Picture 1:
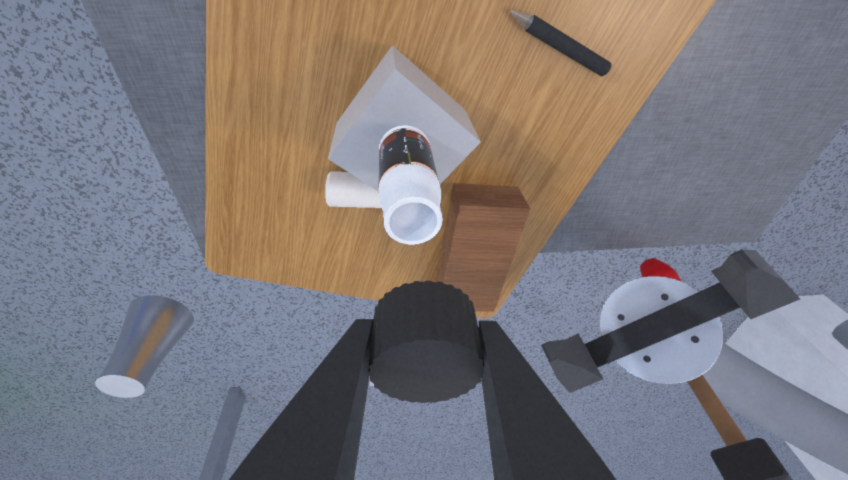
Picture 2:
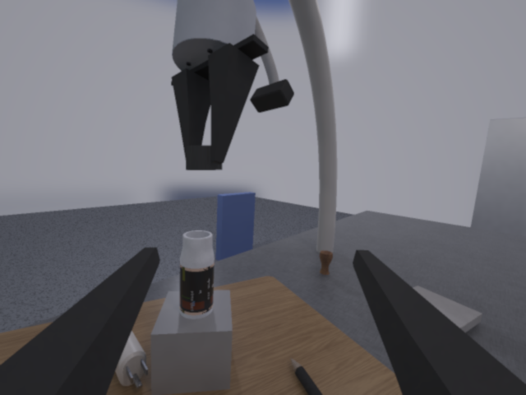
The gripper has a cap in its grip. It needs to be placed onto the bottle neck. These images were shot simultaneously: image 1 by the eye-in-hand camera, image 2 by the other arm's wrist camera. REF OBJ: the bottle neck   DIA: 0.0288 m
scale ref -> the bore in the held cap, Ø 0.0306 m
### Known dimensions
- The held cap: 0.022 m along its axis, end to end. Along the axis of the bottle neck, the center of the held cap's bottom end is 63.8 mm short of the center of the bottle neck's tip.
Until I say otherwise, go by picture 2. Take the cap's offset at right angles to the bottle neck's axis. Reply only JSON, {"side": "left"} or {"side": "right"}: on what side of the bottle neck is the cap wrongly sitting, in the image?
{"side": "right"}

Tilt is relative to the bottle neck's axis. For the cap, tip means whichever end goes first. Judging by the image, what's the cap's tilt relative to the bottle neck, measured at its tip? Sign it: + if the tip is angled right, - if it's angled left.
2.5°

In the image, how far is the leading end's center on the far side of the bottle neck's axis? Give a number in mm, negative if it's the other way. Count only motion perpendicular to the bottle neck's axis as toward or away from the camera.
4.3

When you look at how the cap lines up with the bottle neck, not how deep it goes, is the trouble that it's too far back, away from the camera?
Yes

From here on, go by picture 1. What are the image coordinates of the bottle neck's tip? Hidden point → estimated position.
(413, 222)

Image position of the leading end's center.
(424, 315)

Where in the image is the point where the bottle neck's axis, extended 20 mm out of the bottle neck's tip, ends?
(416, 248)

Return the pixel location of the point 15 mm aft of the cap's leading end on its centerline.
(426, 353)

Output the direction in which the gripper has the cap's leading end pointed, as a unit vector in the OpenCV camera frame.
[-0.03, -0.63, 0.77]

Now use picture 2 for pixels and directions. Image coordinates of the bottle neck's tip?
(197, 234)

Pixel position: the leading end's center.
(204, 170)

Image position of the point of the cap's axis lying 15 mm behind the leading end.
(204, 154)

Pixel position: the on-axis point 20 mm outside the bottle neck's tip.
(198, 214)

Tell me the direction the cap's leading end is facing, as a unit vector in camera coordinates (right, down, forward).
[0.00, 0.99, 0.11]

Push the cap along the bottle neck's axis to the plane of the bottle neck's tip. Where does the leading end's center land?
(203, 233)

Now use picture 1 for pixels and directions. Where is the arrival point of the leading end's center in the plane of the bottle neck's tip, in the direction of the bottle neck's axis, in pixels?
(412, 211)

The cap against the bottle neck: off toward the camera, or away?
toward the camera

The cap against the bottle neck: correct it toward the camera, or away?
away
